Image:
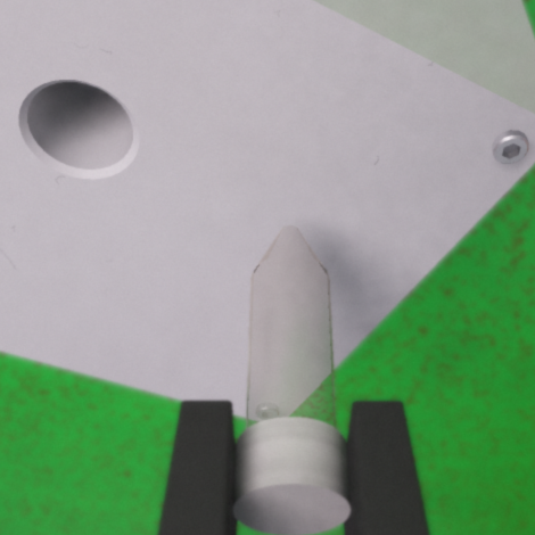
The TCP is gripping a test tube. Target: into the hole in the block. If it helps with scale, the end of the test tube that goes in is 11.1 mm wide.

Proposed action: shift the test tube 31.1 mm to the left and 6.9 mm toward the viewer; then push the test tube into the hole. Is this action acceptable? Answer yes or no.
Yes. It's already straight, so go ahead.
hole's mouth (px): (79, 132)
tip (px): (289, 232)
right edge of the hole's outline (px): (132, 139)
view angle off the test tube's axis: 43.6 degrees
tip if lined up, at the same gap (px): (72, 165)
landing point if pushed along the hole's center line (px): (289, 199)
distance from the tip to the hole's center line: 31.8 mm
